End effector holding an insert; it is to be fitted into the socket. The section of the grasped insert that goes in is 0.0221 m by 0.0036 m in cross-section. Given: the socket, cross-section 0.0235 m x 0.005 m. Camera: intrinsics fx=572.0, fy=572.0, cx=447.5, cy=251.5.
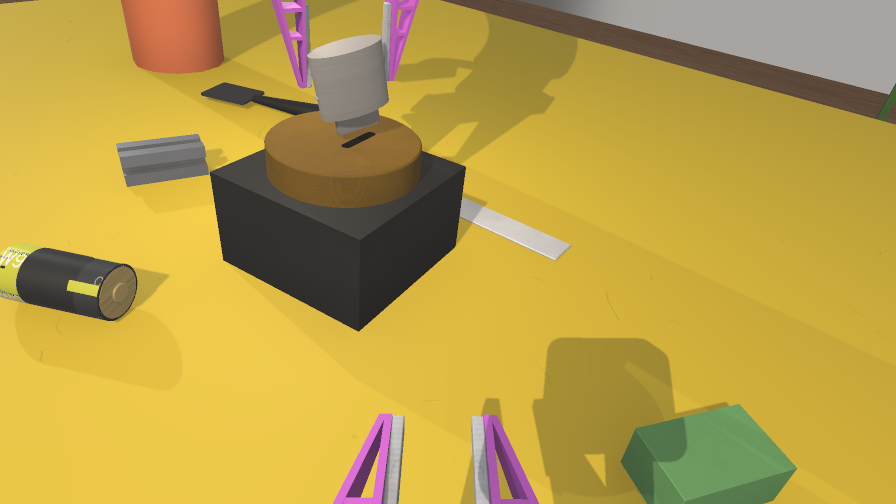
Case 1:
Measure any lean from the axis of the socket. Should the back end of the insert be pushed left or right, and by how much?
Right, 9°
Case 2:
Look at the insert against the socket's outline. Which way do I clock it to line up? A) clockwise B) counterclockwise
B
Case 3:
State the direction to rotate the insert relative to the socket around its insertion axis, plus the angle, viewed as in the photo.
counterclockwise, 30°
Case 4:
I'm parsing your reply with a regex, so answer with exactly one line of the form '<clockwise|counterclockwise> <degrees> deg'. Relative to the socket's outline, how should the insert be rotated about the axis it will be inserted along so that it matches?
counterclockwise 30 deg
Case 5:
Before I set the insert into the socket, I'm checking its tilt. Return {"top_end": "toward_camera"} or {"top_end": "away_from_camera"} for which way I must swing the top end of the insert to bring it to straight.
{"top_end": "away_from_camera"}
